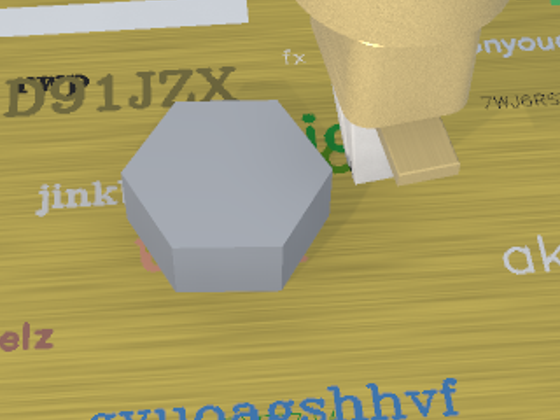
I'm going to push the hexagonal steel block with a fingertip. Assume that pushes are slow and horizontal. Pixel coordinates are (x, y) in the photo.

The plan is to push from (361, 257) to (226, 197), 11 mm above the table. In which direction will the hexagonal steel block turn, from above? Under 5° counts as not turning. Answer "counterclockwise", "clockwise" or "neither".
neither

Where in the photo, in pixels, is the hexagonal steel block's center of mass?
(227, 194)

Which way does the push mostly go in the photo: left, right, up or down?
left
